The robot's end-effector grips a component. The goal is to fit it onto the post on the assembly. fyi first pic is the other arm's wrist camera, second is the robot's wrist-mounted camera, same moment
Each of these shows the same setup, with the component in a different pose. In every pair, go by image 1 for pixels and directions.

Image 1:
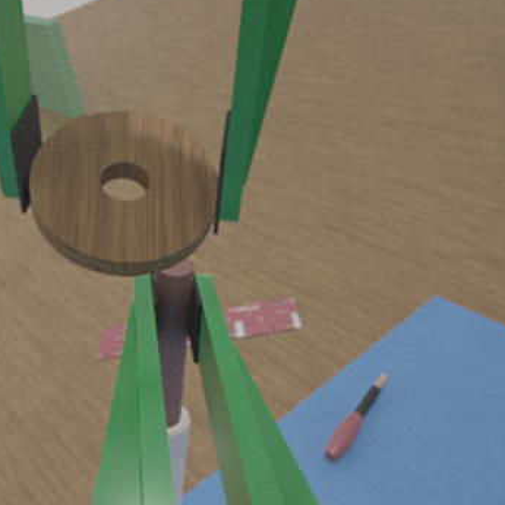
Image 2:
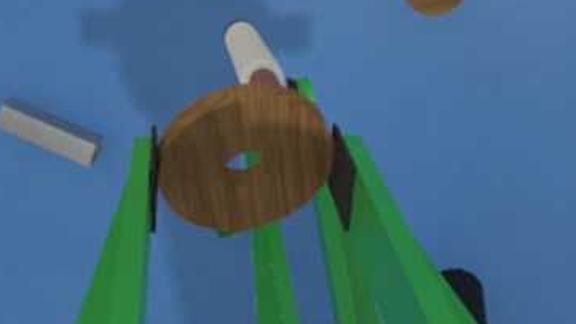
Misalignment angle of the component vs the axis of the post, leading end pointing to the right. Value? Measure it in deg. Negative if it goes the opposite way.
-5

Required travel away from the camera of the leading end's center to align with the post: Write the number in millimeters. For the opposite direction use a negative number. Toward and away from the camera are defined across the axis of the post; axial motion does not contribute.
-0.1

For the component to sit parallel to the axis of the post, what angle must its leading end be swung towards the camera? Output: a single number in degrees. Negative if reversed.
25

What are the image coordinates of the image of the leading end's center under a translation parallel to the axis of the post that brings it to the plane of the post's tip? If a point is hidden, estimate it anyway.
(121, 262)

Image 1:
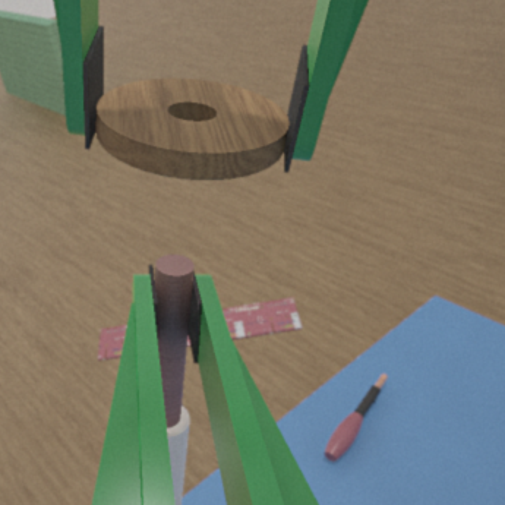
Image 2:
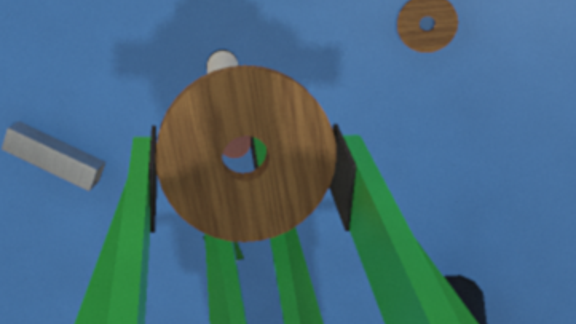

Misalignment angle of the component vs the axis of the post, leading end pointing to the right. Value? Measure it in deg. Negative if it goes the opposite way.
-2

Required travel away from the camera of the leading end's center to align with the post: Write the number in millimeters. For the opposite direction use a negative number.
-5.4

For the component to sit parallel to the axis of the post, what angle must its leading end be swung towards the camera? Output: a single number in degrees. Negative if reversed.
1

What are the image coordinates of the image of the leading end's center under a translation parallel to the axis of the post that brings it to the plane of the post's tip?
(180, 251)

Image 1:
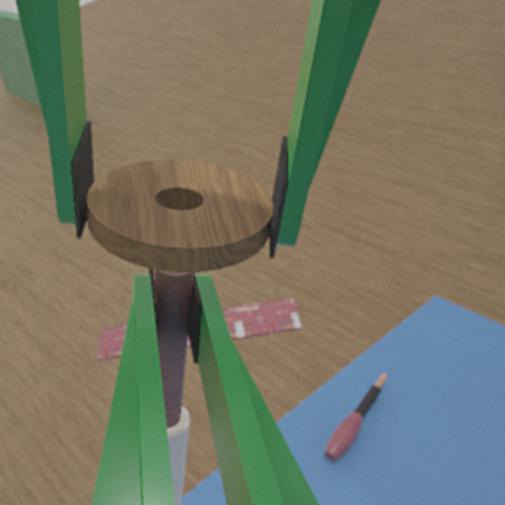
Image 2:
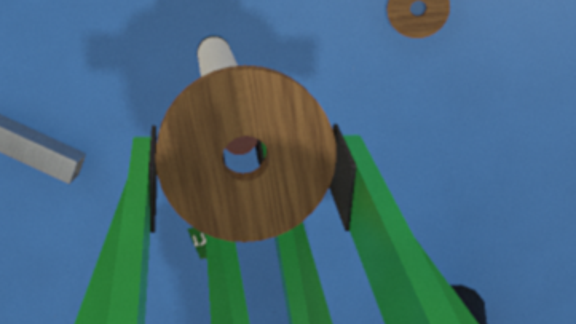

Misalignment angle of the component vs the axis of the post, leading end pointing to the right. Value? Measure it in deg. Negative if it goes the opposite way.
0

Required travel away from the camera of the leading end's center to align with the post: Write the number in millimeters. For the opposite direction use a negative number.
0.0

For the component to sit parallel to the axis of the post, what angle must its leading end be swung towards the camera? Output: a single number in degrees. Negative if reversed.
0

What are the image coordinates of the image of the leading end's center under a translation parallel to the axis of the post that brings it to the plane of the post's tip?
(174, 264)

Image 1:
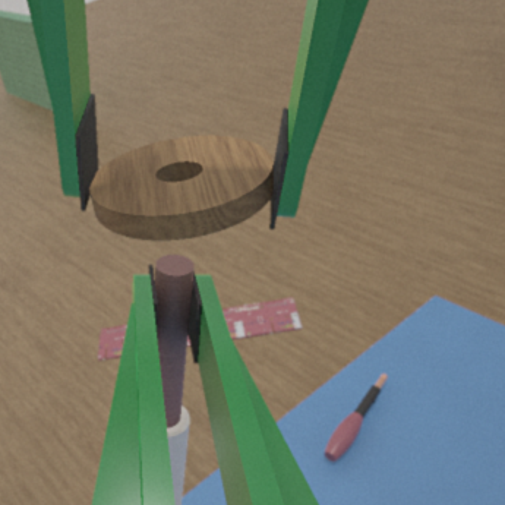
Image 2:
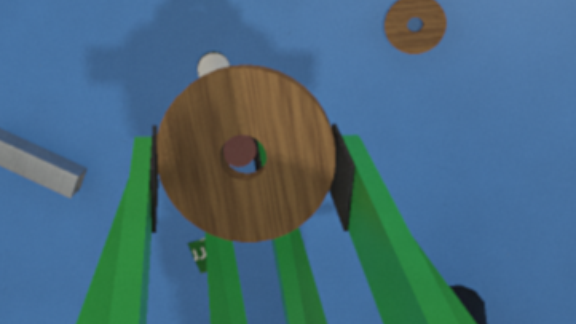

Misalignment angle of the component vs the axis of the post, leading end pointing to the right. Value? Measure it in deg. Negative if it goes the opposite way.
12

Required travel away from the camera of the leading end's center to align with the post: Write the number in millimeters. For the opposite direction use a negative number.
-3.9

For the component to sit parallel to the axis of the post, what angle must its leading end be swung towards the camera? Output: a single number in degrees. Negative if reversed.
-1

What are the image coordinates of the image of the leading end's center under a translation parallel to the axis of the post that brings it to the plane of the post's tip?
(178, 255)
